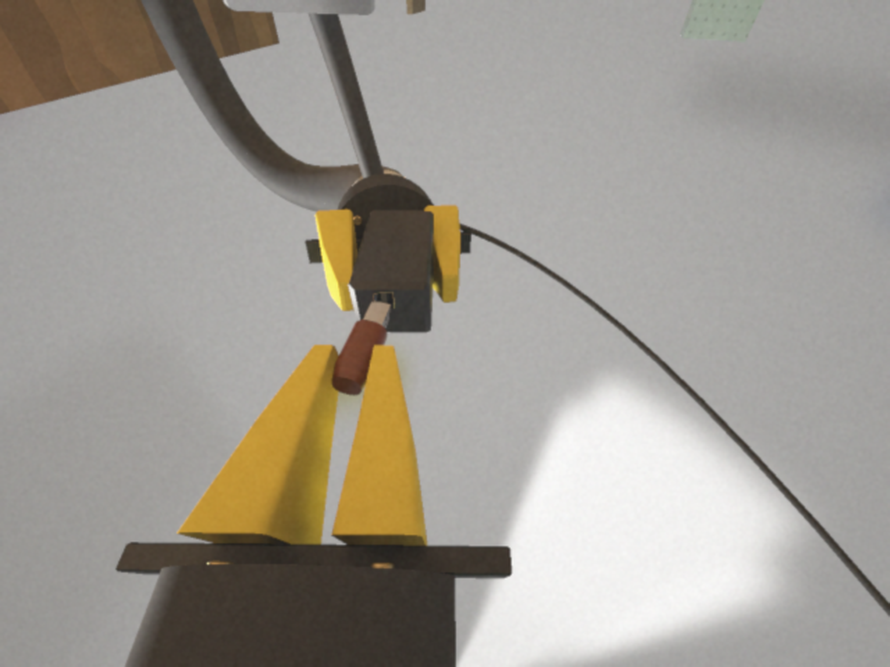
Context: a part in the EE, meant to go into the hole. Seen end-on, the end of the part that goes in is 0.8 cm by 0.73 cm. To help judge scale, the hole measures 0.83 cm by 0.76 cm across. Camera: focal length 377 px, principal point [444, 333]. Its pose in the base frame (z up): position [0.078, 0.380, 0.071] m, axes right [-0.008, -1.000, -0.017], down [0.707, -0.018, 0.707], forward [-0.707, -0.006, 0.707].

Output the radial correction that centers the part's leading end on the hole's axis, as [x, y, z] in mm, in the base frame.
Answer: [0.0, -0.1, 2.0]
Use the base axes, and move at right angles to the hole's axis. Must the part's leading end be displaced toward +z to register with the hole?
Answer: Yes
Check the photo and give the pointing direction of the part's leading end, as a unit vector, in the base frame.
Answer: [-0.99, -0.16, 0.00]
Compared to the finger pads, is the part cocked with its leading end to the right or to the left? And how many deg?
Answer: Right, 9°
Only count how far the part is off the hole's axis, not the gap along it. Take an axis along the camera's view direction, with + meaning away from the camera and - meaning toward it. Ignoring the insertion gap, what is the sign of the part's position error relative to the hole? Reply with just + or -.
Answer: -
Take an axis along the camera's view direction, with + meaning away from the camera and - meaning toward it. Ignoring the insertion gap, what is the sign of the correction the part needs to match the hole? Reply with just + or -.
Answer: +
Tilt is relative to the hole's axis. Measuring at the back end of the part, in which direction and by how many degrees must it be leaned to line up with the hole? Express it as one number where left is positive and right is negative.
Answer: -9°
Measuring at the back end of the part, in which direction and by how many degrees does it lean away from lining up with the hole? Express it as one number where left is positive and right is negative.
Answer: +9°
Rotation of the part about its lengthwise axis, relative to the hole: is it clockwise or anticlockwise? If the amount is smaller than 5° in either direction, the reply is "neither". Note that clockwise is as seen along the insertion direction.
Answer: Clockwise
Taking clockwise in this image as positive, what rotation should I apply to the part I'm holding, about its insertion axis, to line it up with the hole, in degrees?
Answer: -10°
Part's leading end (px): [380, 309]
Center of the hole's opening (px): [383, 300]
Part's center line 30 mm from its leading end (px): [354, 368]
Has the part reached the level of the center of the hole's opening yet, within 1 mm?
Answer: No
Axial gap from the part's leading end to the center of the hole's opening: 8 mm
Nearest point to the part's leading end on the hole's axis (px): [381, 313]
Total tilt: 9°
